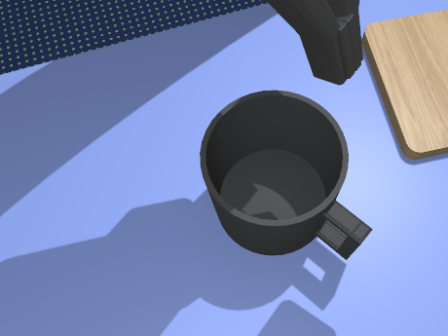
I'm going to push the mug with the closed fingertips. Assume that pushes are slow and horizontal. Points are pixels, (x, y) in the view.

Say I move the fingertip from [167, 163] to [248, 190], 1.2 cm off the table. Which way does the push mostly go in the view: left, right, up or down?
right

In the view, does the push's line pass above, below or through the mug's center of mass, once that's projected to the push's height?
Through it

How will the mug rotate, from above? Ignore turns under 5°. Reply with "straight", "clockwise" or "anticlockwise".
straight
